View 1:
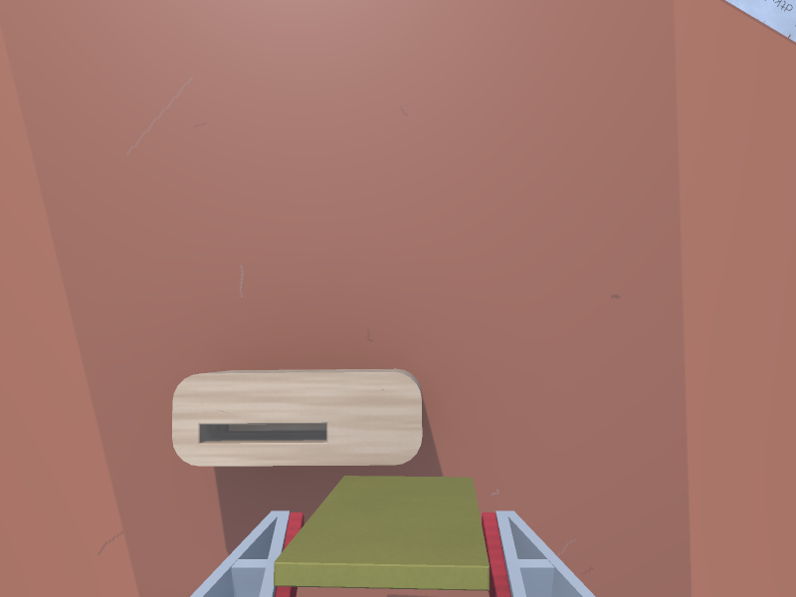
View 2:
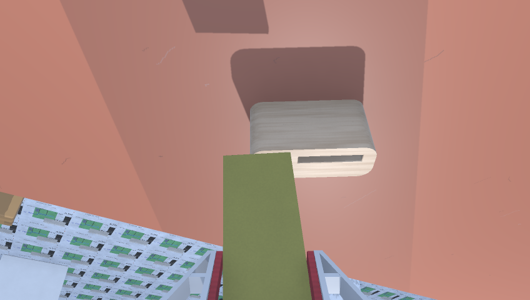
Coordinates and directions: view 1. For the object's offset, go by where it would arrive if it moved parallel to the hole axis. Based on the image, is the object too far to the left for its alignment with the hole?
No
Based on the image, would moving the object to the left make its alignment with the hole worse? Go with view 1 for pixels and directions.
No
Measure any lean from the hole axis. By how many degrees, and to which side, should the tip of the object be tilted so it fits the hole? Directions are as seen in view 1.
2° to the left
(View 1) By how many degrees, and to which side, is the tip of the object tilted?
2° to the right
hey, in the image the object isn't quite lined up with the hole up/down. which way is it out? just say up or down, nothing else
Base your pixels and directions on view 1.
down
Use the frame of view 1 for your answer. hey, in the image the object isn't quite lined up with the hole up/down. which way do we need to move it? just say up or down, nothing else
up
